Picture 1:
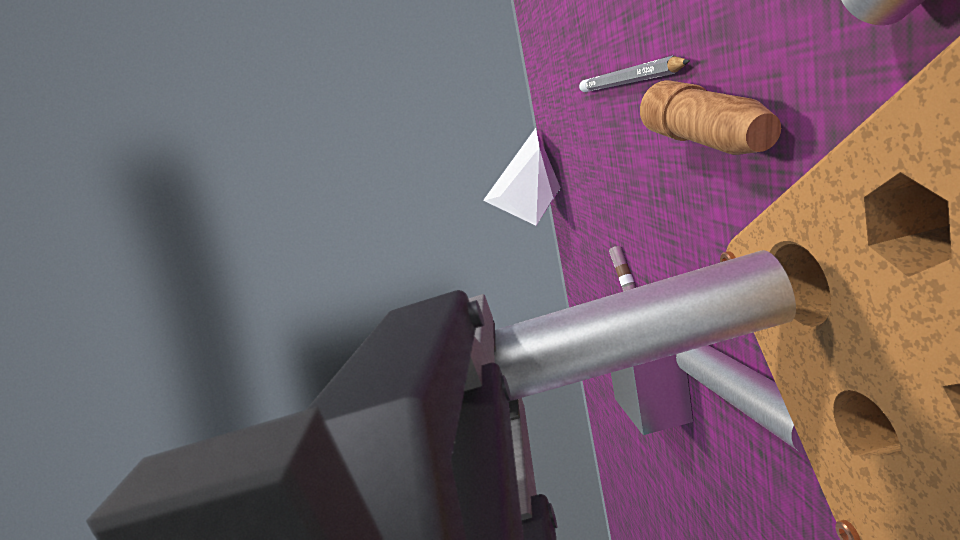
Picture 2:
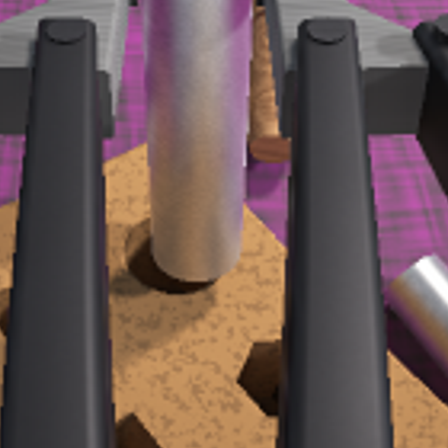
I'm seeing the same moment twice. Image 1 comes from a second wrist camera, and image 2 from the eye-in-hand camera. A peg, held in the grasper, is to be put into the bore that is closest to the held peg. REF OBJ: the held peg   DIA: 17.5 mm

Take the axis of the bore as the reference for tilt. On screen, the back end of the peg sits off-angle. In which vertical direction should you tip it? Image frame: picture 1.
Up

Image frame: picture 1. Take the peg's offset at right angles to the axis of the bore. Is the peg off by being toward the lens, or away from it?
Toward the lens, 6 mm.

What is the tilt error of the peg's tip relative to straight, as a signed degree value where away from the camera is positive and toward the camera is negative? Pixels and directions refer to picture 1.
-10.8°

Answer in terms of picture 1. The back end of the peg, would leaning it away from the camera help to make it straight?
No

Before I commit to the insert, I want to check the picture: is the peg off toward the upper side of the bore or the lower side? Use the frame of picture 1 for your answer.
It's off toward the upper side in the picture.

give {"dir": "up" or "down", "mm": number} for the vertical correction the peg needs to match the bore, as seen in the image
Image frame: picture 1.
{"dir": "down", "mm": 1}

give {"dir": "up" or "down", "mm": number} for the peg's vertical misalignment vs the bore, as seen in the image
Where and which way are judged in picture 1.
{"dir": "up", "mm": 1}
